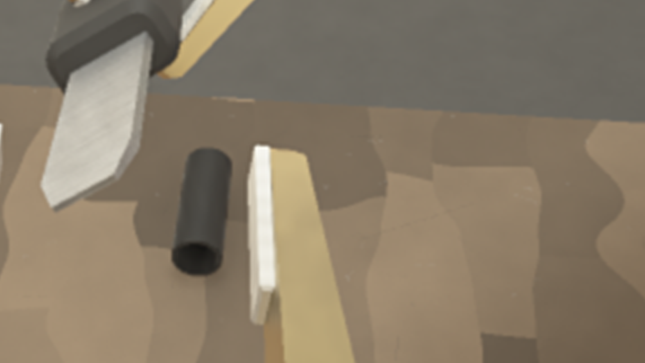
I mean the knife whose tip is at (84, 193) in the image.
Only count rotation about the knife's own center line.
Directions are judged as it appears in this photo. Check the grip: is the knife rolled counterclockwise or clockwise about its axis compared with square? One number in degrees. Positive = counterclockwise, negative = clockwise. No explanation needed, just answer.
-17
